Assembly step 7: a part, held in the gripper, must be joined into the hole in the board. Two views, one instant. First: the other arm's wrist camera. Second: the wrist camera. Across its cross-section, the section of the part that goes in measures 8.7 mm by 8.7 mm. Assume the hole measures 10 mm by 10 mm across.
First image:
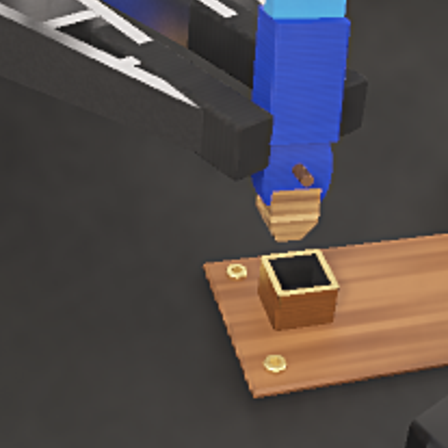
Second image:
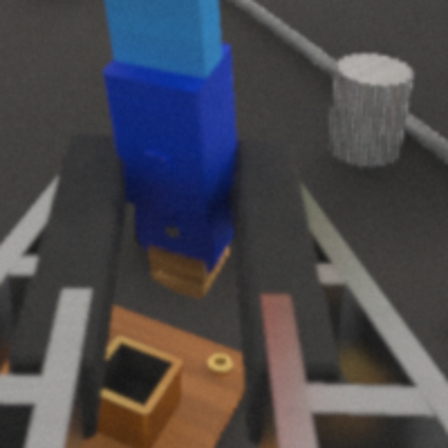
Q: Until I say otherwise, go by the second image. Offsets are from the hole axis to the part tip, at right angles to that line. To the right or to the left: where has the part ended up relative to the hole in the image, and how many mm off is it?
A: To the right, 9.3 mm
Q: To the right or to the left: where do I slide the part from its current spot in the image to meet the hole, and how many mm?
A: To the left, 9.3 mm
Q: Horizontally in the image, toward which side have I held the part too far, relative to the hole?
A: The right.
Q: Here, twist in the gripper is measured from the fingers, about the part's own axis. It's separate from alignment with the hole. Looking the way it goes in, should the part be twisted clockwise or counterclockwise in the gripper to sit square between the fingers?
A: It should be twisted counterclockwise in the gripper.
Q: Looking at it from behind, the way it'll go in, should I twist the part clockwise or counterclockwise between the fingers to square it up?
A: counterclockwise
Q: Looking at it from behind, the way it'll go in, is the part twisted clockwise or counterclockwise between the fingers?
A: clockwise
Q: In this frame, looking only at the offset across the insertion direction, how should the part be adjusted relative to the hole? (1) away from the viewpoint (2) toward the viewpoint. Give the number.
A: 2
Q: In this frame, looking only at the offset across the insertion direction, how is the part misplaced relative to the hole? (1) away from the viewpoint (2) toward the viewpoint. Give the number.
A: 1
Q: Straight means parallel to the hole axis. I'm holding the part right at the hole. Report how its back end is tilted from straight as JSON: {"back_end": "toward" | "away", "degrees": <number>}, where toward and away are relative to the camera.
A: {"back_end": "toward", "degrees": 8}
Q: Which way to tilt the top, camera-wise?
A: Away from the camera.
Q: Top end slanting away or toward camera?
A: toward
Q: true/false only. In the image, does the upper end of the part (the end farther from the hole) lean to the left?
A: true
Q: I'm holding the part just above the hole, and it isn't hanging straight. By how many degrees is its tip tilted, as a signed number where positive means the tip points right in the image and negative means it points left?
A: 6°
